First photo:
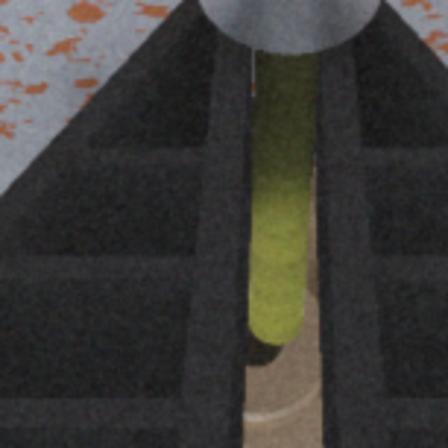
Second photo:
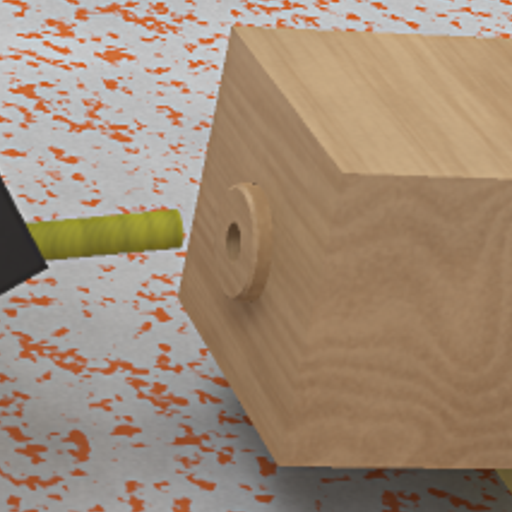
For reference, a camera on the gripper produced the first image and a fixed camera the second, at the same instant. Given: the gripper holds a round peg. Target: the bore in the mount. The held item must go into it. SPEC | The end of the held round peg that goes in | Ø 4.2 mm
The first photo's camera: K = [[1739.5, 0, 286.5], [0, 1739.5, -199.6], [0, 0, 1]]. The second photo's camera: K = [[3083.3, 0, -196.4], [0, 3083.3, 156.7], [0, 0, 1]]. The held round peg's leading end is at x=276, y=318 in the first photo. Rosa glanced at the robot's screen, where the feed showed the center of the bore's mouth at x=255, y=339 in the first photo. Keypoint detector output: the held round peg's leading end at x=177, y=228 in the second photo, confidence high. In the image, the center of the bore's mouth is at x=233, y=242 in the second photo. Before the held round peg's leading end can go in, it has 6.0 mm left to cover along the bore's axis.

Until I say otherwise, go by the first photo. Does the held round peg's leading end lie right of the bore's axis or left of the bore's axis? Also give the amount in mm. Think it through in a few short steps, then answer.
Tip at x=276, y=318, bore at x=255, y=339
Gap along the axis ≈ 6.0 mm
Pushed straight in, it lands at x=273, y=349
Its miss has a component of 18.8 px right
Scale that way ≈ 12.71 px/mm
Offset = 18.8 / 12.71 = 1.5 mm
So: right, 1.5 mm
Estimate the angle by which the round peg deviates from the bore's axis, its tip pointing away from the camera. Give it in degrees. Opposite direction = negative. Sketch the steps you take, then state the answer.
Tip at x=276, y=318
30 mm back along its center line: x=285, y=73
If it were straight, that would be at x=291, y=124
The difference has a component of 52.1 px away from the camera
At about 13.9 px/mm, that's 52.1 / 13.9 = 3.7 mm
Its back end leans asin(3.7 / 30) = 7° that way, so its tip points toward the camera
So: -7
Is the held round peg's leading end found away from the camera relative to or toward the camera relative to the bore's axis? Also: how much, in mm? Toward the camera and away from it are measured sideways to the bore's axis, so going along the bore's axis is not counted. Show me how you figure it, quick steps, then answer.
The first photo: tip at x=276, y=318, bore at x=255, y=339
The second photo: tip at x=177, y=228, bore at x=233, y=242
Let g be the gap along the axis, d the offset away from the first photo's camera, and s the offset to the right in the first photo
s ≈ 1.5 mm
In the first photo it looks 1.6 mm out along the axis: 0.38 g + 0.93 d - 0.01 s = 1.6
In the second photo it looks 5.9 mm out along the axis: 0.94 g + 0.17 d + 0.3 s = 5.9
Solving: g = 5.9 mm, d = -0.7 mm
So: toward, 0.7 mm
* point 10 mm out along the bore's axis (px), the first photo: x=258, y=286
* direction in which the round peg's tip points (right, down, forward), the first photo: [-0.02, 0.73, 0.69]
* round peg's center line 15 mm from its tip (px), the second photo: x=41, y=241
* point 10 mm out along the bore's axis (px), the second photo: x=144, y=239
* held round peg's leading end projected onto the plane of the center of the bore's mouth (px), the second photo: x=230, y=230
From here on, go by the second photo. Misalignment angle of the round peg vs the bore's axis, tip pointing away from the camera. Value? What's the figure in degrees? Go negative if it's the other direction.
-3
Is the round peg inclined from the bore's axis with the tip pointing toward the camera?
yes
